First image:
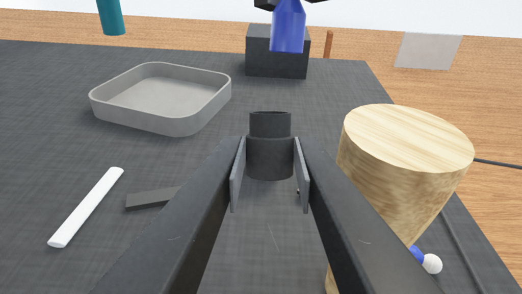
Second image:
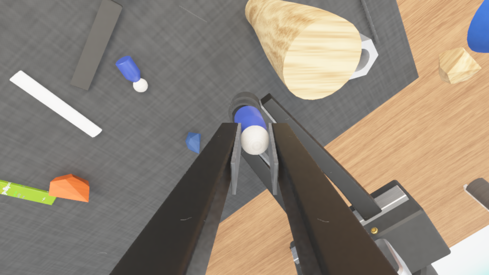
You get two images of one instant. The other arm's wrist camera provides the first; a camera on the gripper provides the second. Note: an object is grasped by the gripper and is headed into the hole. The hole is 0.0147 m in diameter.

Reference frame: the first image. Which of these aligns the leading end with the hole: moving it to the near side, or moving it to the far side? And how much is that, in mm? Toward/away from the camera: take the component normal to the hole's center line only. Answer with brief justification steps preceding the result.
The first image: leading end at (285, 52), hole at (270, 112)
The second image: leading end at (247, 118), hole at (244, 117)
Let g be the gap along the axis, d the offset away from the first image's camera, and s the offset to the right in the first image
s ≈ 6.0 mm
In the first image it looks 24.1 mm out along the axis: 1.0 g + 0.07 d = 24.1
In the second image it looks 1.9 mm across the axis (right is positive): -0.7 d + 0.71 s = 1.9
Solving: g = 23.9 mm, d = 3.4 mm
Answer: 3.4 mm to the near side
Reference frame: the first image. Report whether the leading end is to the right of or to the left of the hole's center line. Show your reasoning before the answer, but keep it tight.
Leading end at (285, 52), hole at (270, 112)
Gap along the axis ≈ 24.0 mm
Pushed straight in, it lands at (284, 112)
Its miss has a component of 14.4 px right
Scale that way ≈ 2.41 px/mm
Offset = 14.4 / 2.41 = 6.0 mm
Answer: right
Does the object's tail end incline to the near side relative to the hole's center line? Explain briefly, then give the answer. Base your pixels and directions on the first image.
If it were straight, the object would be seen about 97° from end-on
It's seen about 89° from end-on
Its tail end leans 97 - 89 = 8° to the near side, so its leading end points to the far side
Answer: yes
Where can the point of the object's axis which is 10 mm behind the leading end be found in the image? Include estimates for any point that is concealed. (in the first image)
(288, 26)
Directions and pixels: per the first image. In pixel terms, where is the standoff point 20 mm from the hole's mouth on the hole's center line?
(270, 62)
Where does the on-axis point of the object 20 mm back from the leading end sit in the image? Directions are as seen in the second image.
(253, 134)
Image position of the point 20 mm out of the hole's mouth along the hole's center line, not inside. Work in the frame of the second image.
(242, 128)
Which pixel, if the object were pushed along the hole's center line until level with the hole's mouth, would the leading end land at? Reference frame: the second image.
(248, 106)
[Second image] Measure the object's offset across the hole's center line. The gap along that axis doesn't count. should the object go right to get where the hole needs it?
no
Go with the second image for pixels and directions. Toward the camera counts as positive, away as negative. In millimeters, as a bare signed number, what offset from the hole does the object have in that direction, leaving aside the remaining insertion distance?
6.5
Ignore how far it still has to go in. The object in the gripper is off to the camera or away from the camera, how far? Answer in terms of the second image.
To the camera, 6.5 mm.
